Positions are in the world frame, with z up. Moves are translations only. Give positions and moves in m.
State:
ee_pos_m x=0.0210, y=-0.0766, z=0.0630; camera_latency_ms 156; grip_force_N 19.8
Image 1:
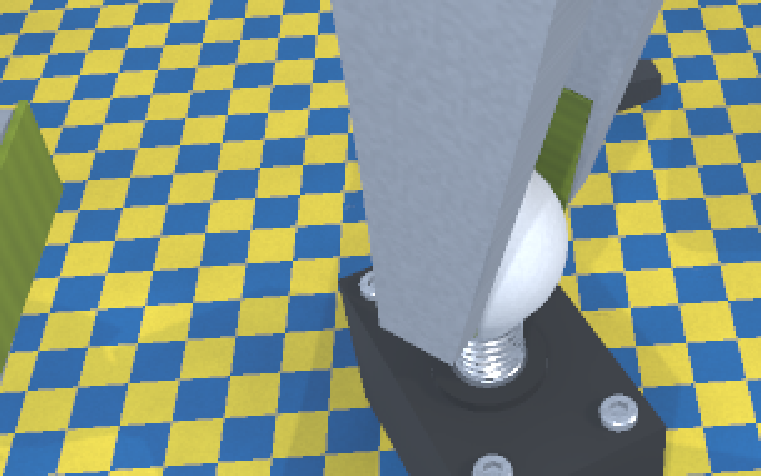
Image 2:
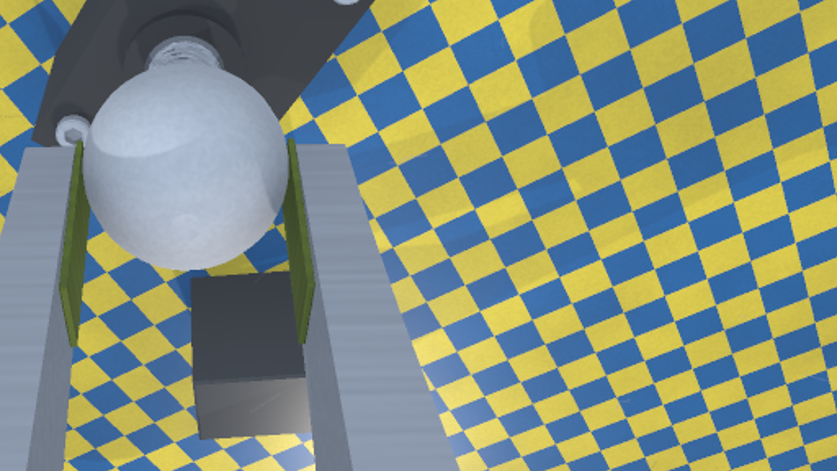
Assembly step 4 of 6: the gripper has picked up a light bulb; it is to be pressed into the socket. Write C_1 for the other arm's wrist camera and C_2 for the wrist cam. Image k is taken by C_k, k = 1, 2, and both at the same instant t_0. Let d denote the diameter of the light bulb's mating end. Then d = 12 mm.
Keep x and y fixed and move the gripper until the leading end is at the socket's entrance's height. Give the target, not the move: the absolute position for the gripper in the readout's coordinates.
x=0.0210, y=-0.0766, z=0.0628

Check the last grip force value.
19.8 N
